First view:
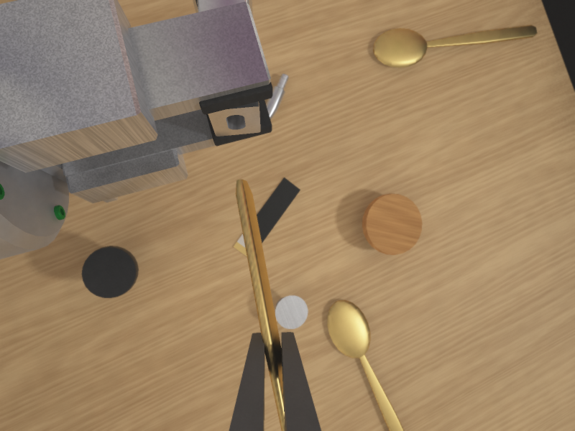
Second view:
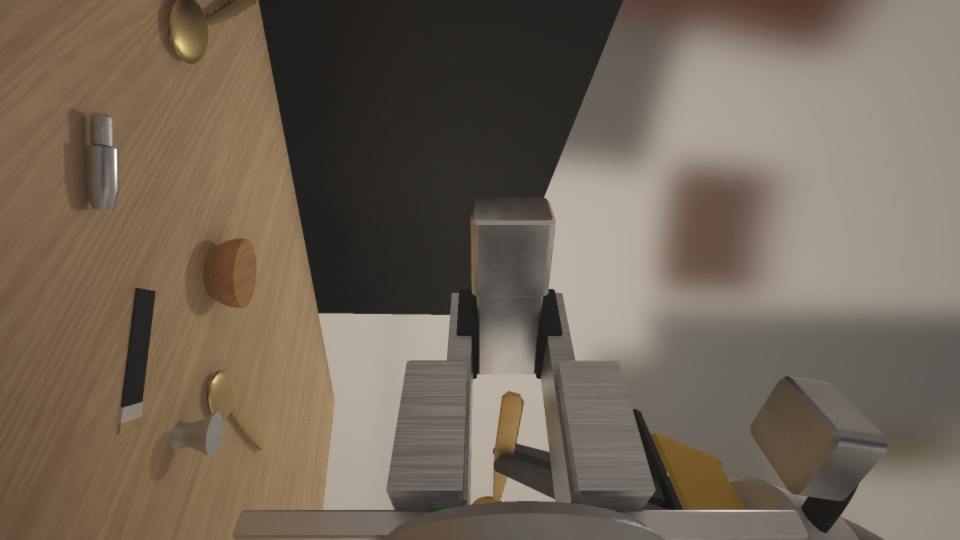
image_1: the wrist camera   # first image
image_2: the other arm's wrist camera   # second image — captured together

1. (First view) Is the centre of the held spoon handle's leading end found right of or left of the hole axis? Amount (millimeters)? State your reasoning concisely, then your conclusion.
Leading end at [241, 180], hole at [236, 122]
Gap along the axis ≈ 19.7 mm
Pushed straight in, it lands at [235, 117]
Its miss has a component of 0.2 px left
Scale that way ≈ 3.27 px/mm
Offset = 0.2 / 3.27 = 0.1 mm
Final answer: Left, 0.1 mm
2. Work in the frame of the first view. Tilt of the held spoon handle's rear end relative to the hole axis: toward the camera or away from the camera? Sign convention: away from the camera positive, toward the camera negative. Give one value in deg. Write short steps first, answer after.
If it were straight, the held spoon handle would be seen about 76° from end-on
It's seen about 79° from end-on
Its rear end leans 79 - 76 = 3° away from the camera, so its leading end points toward the camera
Final answer: +3
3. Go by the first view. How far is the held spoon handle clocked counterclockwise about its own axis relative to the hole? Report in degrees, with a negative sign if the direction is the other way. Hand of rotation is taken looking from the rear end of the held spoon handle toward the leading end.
+16
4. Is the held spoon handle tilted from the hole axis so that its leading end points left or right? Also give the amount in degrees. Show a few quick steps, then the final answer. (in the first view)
Leading end at [241, 180]
50 mm back along its center line: [273, 351]
If it were straight, that would be at [259, 355]
The difference has a component of 14.2 px right
At about 3.57 px/mm, that's 14.2 / 3.57 = 4.0 mm
Its rear end leans asin(4.0 / 50) = 5° that way, so its leading end points left
Final answer: Left, 5°
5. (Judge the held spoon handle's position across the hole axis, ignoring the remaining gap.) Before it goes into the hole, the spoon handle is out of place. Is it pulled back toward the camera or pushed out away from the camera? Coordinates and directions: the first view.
Pulled back
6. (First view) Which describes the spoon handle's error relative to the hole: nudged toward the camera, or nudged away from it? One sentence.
It's nudged toward the camera.
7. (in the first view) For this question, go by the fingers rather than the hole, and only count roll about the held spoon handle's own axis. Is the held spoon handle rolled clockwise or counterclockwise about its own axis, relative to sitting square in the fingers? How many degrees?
Counterclockwise, 16°
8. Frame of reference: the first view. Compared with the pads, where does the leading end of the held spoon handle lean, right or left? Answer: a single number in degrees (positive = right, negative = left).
-10
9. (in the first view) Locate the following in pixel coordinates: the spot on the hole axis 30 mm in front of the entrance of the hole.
[245, 217]
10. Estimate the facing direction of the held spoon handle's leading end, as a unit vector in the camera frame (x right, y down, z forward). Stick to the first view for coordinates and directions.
[-0.19, -0.98, 0.09]
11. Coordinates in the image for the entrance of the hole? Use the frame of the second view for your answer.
[505, 359]
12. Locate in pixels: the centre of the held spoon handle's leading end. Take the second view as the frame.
[513, 394]
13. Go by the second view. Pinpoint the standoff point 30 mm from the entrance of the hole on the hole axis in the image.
[503, 410]
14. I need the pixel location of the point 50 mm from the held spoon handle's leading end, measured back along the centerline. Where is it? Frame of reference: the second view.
[503, 457]
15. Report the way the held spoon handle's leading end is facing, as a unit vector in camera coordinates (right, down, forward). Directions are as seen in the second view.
[0.05, -0.79, -0.61]
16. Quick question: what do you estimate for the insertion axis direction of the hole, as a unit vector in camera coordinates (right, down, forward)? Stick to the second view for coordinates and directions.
[0.00, -0.83, -0.55]
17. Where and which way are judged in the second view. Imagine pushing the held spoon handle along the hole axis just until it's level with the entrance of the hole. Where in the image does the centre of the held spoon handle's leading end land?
[515, 359]
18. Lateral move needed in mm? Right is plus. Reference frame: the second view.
-3.9 mm
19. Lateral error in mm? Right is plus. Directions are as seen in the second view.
3.9 mm
